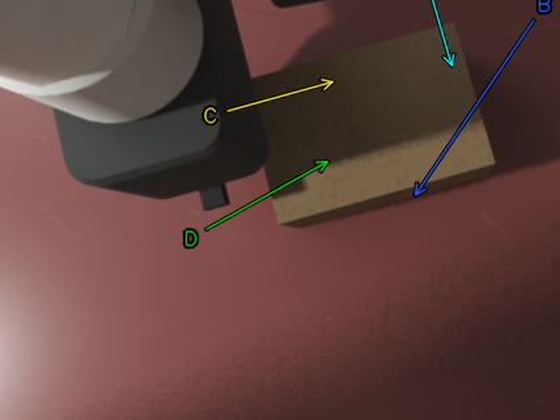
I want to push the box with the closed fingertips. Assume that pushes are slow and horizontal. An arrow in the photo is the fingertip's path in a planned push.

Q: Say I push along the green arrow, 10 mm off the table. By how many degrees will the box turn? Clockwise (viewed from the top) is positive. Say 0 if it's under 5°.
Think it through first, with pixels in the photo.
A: The push goes from (206, 229) to (327, 161).
In the photo, it goes mostly right.
The center of mass is at (372, 130). Projected to the push's height, it's at (375, 135).
The push's line passes through the center of mass.
Pushing right, through the center of mass, slides it with almost no turn.
Answer: 0
